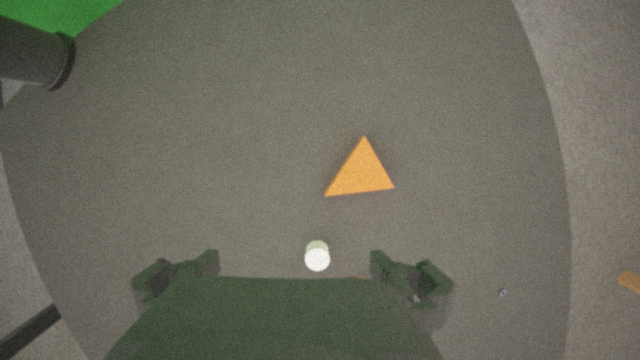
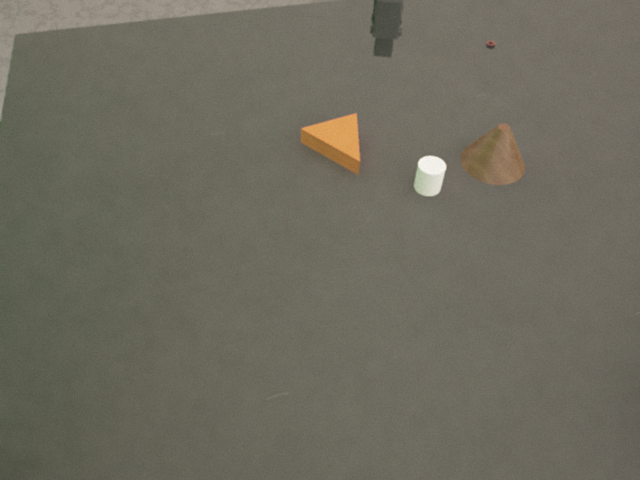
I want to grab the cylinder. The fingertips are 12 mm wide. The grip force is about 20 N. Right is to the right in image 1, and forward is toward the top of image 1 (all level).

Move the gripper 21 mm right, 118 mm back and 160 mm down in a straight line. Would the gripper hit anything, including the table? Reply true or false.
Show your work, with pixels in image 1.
Path of the gripper's tip: [293, 262] to [321, 300]
Height above the table: 172 mm to 12 mm
After 177 mm, a finger hits the wooden cone at [358, 301].
Answer: true
